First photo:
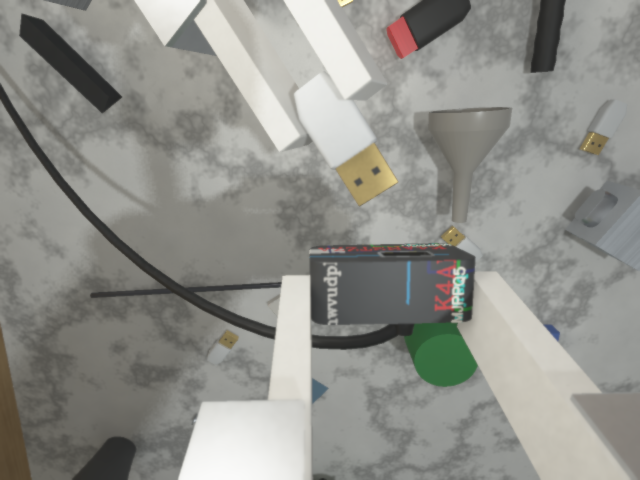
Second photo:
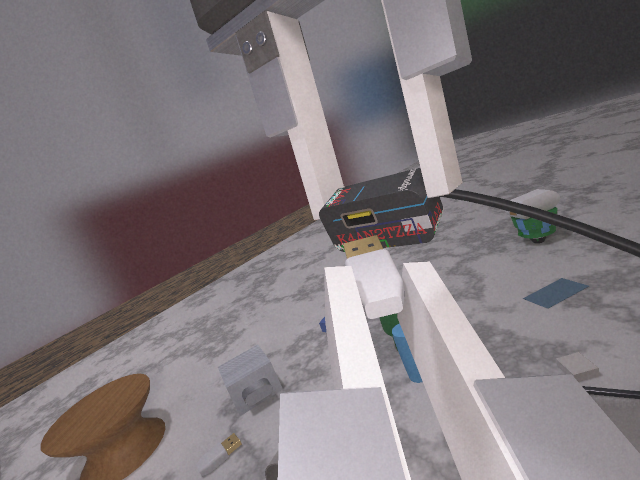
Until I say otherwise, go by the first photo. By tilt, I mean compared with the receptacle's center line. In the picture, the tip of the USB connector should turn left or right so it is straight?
left

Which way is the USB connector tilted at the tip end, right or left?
Right

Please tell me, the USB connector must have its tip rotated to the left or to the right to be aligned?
To the left.

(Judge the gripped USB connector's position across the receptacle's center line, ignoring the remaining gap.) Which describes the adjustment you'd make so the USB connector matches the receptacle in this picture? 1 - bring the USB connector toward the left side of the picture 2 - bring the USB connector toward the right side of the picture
2

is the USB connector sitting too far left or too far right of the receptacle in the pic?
too far left
